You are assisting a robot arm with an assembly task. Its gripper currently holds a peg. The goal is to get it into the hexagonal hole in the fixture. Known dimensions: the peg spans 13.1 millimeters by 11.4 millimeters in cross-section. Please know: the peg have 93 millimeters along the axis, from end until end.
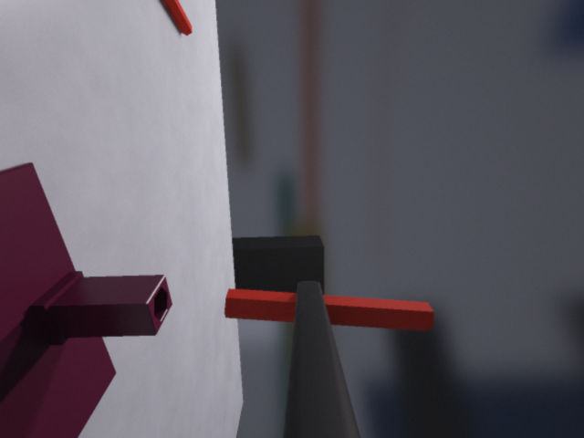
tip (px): (227, 303)
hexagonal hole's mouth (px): (161, 303)
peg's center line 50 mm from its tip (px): (335, 310)
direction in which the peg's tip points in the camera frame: [-1.00, -0.08, -0.04]
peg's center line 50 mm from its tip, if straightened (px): (336, 300)
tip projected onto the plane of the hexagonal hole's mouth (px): (160, 305)
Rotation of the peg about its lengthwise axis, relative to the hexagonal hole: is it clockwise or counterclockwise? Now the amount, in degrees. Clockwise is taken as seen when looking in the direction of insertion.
clockwise, 2°
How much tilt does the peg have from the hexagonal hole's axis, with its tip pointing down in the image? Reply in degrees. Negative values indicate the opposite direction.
-5
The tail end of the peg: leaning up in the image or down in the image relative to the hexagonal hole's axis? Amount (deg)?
down, 5°
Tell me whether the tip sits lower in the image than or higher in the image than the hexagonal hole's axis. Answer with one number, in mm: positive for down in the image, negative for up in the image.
0.5
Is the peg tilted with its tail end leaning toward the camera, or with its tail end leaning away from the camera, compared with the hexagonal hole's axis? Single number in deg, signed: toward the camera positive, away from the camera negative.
-4
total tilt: 7°
